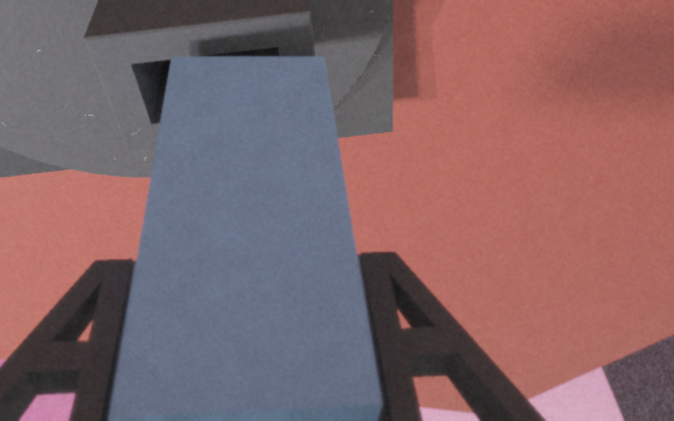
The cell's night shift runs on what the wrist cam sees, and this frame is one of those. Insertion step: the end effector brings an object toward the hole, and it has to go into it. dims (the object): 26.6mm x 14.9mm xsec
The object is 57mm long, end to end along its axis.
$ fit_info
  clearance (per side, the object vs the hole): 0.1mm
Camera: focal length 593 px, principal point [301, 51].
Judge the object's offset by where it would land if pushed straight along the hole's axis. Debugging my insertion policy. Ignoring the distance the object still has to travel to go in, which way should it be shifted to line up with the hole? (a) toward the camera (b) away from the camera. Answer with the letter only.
b

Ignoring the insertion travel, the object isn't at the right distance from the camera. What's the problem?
It's too close to the camera.

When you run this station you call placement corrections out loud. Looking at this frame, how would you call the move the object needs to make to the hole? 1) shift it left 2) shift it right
1

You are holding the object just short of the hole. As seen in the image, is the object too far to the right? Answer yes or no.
Yes

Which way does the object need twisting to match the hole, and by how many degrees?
Counterclockwise, 8°
